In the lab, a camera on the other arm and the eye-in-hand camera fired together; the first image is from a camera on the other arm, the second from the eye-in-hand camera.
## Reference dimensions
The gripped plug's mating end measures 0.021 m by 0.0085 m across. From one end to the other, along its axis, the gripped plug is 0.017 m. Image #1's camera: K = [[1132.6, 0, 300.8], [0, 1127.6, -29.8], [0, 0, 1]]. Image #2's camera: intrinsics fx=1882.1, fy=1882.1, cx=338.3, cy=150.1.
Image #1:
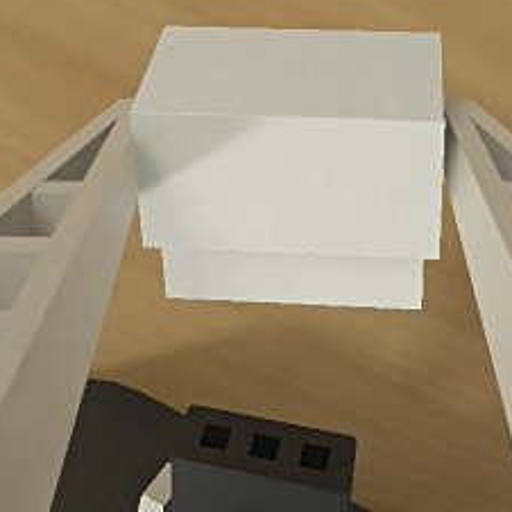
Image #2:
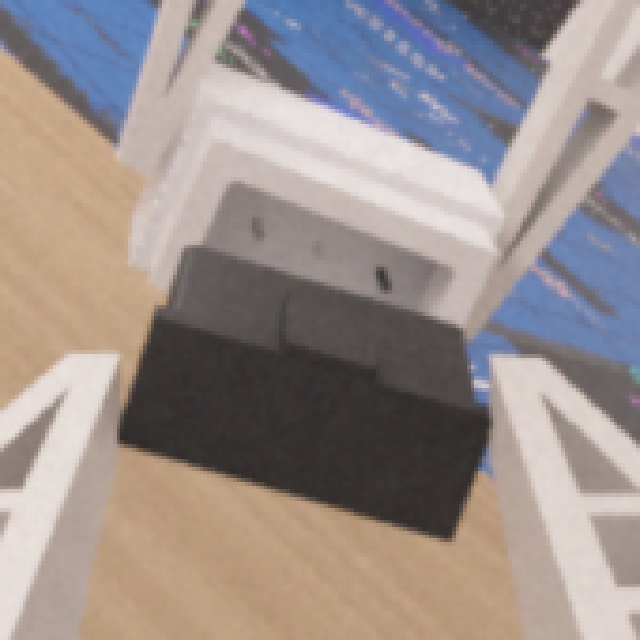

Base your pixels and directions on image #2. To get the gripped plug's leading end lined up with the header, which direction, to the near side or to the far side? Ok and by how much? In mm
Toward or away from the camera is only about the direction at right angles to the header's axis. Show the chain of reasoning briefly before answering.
Image #2: leading end at [309, 336], header at [324, 269]
Image #1: leading end at [265, 446], header at [298, 258]
Let g be the gap along the axis, d the offset away from image #2's camera, and s the offset to the right in image #2
s ≈ -2.3 mm
In image #2 it looks 4.4 mm out along the axis: 0.32 g + 0.95 d + 0.02 s = 4.4
In image #1 it looks 21.5 mm out along the axis: 0.76 g - 0.48 d + 0.43 s = 21.5
Solving: g = 26.8 mm, d = -4.4 mm
Answer: Far side, 4.4 mm
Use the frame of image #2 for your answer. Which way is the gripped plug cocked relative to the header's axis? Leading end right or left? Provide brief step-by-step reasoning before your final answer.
Leading end at [309, 336]
10 mm back along its center line: [306, 389]
If it were straight, that would be at [319, 389]
The difference has a component of 12.1 px left
At about 15.12 px/mm, that's 12.1 / 15.12 = 0.8 mm
Its tail end leans asin(0.8 / 10) = 5° that way, so its leading end points right
Answer: Right
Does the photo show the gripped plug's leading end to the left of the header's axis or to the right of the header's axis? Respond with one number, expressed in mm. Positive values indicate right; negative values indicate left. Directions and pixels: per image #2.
-2.3
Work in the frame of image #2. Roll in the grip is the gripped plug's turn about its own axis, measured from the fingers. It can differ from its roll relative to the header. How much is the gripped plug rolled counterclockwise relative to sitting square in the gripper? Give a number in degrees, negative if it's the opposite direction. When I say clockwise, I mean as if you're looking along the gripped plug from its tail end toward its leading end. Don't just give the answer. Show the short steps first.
Across its leading end, its midline runs from [167, 294] to [448, 379]
Square in the fingers, that would run from [161, 335] to [456, 338]
So it's rolled about 17° clockwise
Answer: -17
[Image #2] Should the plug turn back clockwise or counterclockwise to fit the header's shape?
clockwise
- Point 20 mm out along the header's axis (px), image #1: [302, 392]
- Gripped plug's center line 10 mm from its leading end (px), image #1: [262, 502]
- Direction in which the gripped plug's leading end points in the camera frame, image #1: [0.05, -0.88, -0.47]
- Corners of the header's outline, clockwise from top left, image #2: [230, 177], [457, 269], [415, 358], [189, 269]
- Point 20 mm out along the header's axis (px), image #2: [344, 352]
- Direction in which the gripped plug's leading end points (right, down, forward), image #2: [0.00, -0.25, 0.97]
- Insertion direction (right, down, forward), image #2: [-0.08, -0.25, 0.96]
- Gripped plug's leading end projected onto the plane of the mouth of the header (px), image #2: [288, 227]
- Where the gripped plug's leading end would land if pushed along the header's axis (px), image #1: [256, 270]
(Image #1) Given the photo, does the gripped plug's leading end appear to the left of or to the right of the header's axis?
Left
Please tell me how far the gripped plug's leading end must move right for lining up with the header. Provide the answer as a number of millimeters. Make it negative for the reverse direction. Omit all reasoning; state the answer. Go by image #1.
4.6
